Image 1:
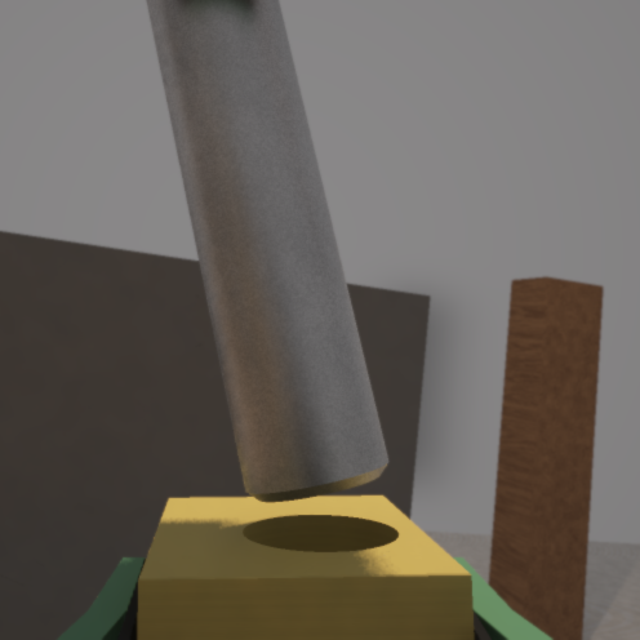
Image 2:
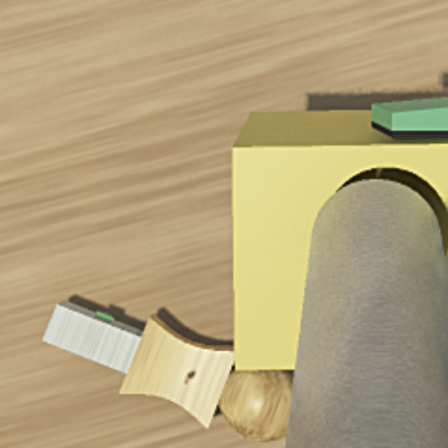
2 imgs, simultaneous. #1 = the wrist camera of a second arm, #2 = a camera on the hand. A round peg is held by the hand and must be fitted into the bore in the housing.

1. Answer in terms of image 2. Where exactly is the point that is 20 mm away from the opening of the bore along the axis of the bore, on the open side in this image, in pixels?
[393, 251]
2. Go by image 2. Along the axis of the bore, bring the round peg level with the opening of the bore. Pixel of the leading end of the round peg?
[373, 229]
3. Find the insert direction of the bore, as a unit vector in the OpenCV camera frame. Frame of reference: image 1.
[0.00, 0.99, -0.13]
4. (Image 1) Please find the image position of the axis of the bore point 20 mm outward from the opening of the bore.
[318, 420]
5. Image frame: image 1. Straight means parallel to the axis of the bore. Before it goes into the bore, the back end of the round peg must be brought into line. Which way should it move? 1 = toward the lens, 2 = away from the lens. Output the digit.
1
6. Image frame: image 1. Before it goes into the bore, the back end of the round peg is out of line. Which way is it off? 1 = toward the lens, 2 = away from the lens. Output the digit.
2
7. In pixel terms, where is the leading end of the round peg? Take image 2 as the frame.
[375, 236]
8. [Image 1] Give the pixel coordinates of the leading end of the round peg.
[319, 486]
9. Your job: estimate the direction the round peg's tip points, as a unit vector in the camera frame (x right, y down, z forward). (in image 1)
[0.21, 0.96, -0.18]
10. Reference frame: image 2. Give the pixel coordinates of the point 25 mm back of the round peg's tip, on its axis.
[377, 289]
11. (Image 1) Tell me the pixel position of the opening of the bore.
[320, 531]
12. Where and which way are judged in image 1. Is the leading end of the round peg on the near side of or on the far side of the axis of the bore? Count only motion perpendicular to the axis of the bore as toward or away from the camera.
far side
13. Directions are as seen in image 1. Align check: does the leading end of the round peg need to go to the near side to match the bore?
yes
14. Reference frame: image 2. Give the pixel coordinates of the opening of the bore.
[386, 231]
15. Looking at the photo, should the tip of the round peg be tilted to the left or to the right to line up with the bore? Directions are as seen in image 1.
To the left.
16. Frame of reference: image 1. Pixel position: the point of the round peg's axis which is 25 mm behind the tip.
[290, 355]
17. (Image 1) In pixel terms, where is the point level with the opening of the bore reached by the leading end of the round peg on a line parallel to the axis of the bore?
[319, 527]
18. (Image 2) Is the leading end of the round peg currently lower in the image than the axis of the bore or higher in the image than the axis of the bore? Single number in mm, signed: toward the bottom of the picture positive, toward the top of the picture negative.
-0.3
